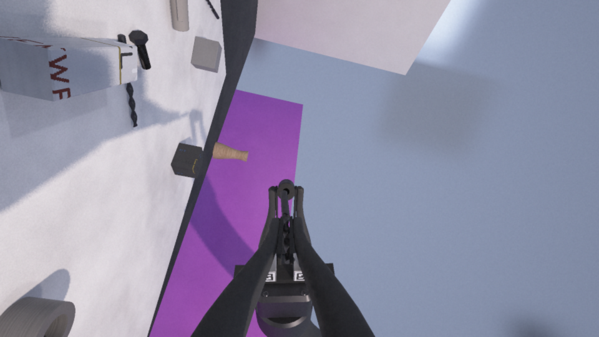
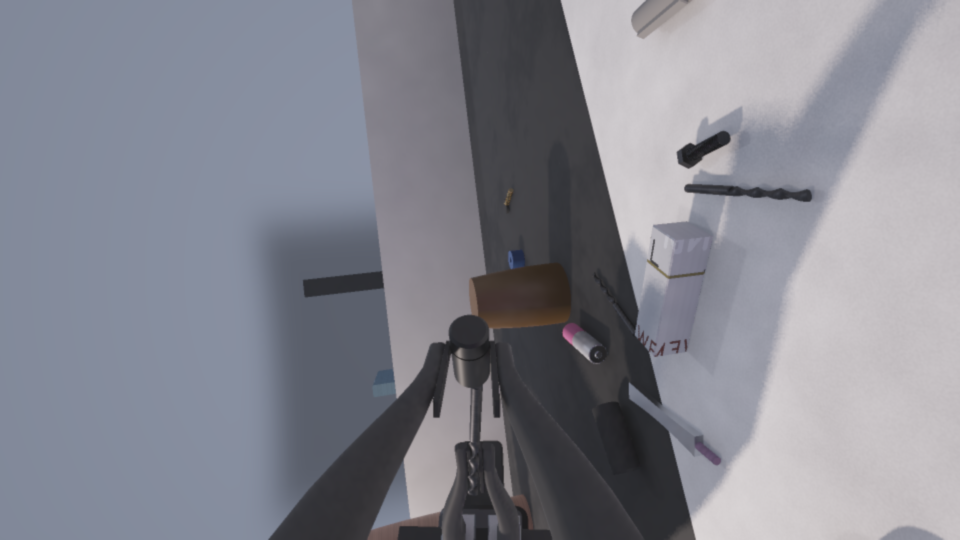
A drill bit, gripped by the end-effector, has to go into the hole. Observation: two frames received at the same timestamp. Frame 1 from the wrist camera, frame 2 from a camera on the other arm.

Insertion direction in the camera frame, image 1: [-0.04, -0.06, 1.00]
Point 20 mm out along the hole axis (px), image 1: (285,196)
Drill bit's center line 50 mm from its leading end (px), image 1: (288,242)
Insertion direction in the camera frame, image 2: [-0.02, -0.66, -0.75]
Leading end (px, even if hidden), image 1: (283,193)
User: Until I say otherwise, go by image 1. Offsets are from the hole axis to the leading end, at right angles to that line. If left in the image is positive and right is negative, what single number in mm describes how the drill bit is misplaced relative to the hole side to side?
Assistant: +1.3 mm
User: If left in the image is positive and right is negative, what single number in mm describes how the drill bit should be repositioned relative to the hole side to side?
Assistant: -1.3 mm
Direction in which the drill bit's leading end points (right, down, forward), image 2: [0.03, -0.85, -0.53]
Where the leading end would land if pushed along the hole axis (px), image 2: (476,370)
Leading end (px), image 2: (476,384)
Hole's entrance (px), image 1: (286,191)
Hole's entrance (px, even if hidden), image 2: (472,372)
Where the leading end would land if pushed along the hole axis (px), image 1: (284,190)
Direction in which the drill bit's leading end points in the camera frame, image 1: [-0.09, -0.34, 0.94]
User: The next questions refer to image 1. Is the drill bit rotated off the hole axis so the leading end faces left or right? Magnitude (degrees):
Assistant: Left, 3°
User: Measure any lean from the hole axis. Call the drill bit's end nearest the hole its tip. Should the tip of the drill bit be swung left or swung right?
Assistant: It should be swung right.
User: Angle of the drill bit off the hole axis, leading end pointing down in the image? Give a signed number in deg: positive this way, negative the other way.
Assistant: -16
